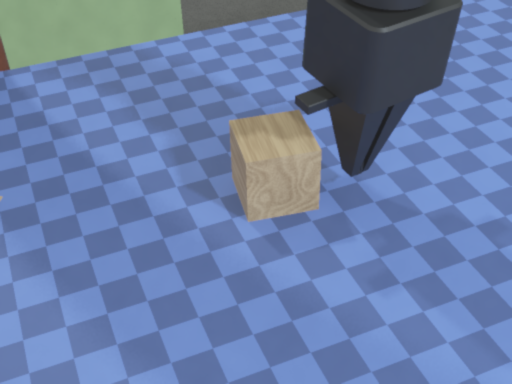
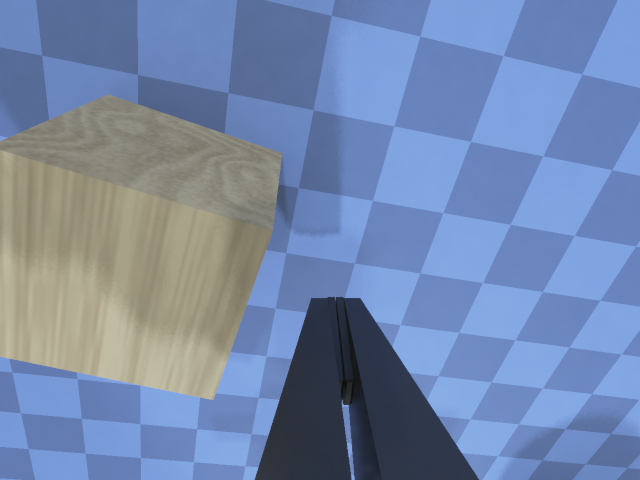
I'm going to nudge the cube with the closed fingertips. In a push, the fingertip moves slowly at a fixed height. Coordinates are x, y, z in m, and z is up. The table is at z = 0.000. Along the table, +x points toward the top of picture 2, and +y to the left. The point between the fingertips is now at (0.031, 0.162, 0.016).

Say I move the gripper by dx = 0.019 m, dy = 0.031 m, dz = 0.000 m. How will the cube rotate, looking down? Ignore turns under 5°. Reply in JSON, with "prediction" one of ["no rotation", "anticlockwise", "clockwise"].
{"prediction": "no rotation"}
